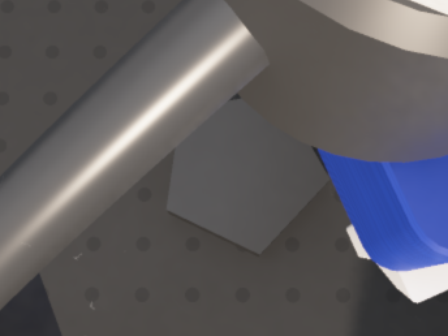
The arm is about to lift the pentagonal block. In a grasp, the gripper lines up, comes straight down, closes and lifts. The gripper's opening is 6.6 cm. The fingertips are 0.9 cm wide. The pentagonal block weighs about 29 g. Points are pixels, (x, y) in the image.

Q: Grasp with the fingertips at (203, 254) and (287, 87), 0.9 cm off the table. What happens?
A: It's held firmly, and lifts cleanly.
